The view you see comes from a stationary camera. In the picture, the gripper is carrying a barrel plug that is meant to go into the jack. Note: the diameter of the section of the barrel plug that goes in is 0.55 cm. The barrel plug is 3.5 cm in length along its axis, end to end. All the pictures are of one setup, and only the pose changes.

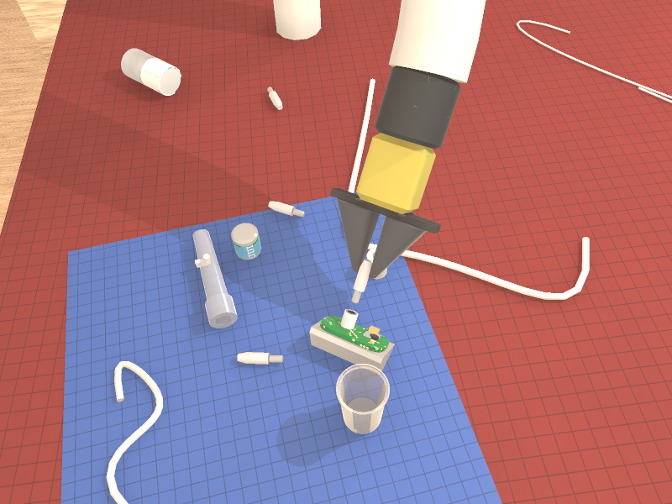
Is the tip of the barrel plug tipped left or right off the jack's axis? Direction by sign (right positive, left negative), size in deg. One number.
0
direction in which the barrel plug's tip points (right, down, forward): [-0.28, 0.93, 0.24]

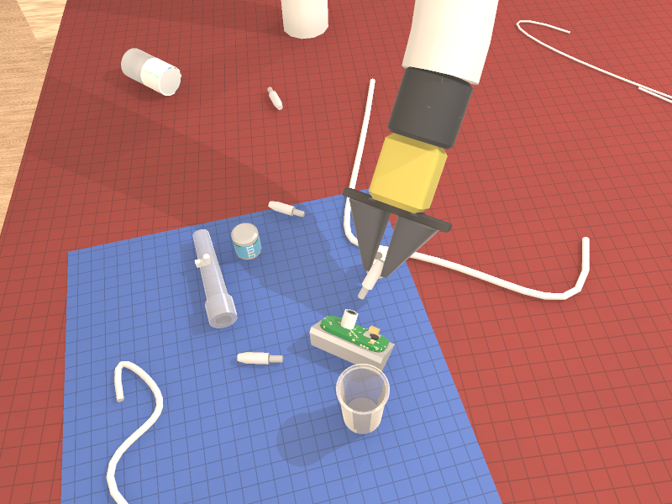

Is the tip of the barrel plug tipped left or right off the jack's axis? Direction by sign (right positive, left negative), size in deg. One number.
-11
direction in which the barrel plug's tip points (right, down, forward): [-0.45, 0.84, 0.31]

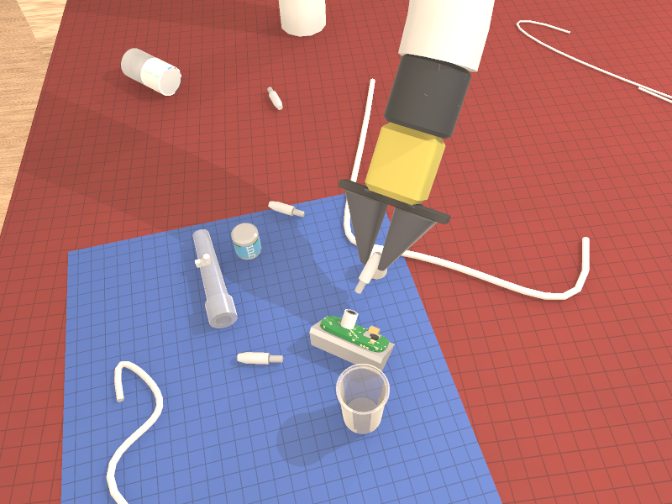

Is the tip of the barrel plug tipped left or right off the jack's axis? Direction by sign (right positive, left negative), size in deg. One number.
-10
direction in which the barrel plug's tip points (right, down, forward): [-0.44, 0.85, 0.29]

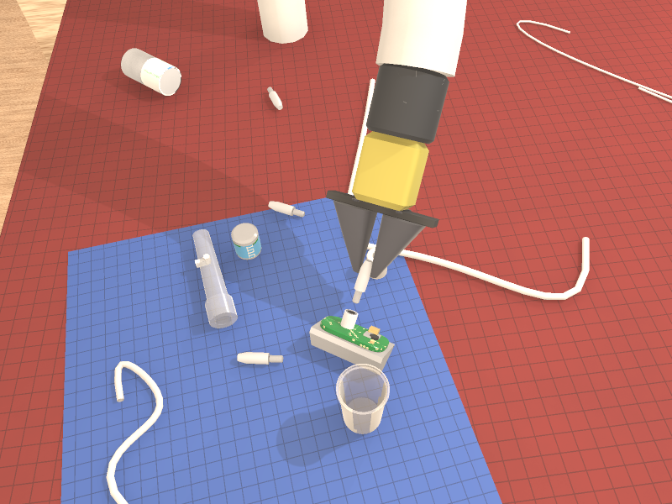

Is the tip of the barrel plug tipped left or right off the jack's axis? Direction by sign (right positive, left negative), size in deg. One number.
-1
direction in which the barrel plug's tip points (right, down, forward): [-0.29, 0.92, 0.27]

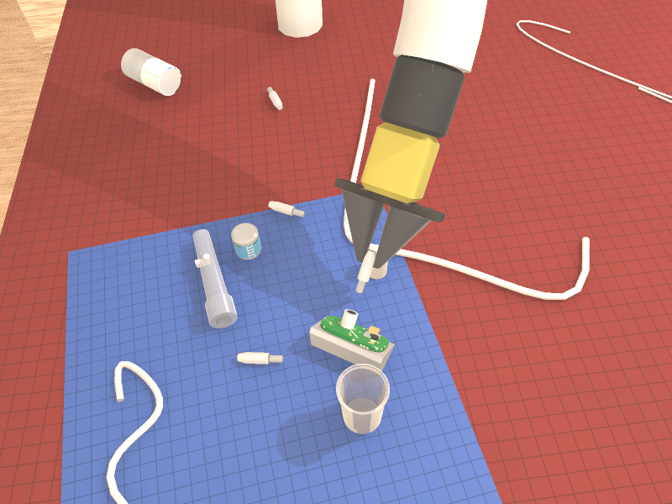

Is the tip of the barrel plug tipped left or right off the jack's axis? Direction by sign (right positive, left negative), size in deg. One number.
-1
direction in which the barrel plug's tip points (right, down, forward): [-0.29, 0.91, 0.30]

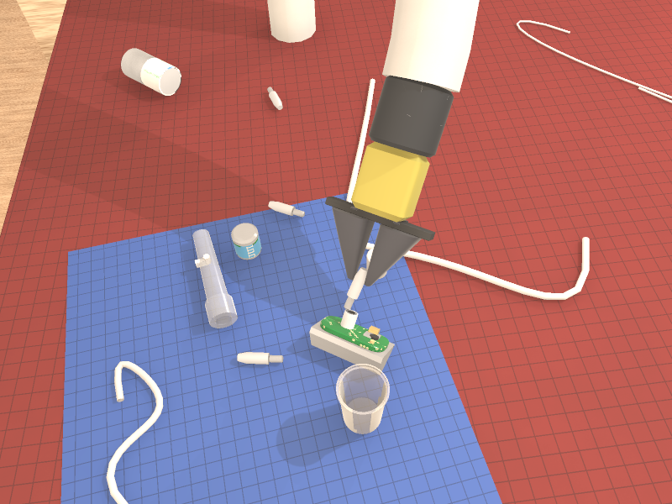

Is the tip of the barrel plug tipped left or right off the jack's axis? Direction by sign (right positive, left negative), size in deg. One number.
-6
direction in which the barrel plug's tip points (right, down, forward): [-0.38, 0.88, 0.28]

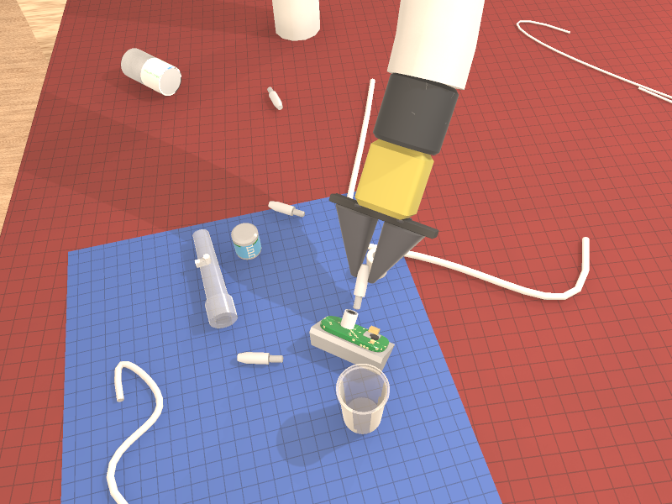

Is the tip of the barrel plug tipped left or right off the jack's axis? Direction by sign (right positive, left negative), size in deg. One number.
6
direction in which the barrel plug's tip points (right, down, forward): [-0.19, 0.97, 0.11]

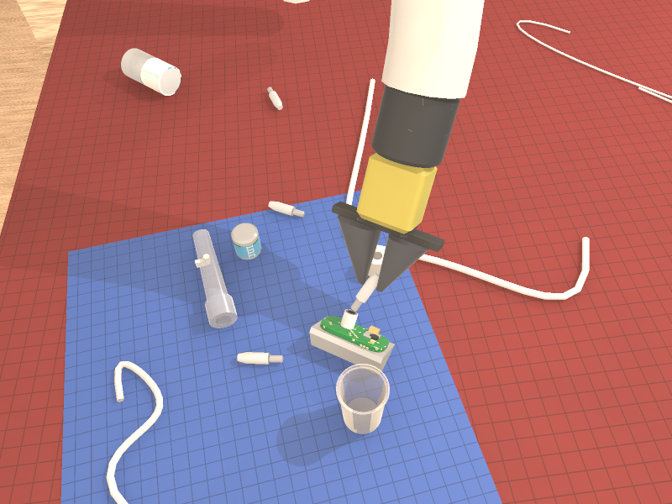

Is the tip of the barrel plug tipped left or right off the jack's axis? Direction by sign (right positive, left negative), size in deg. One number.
-16
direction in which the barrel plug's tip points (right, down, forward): [-0.52, 0.79, 0.32]
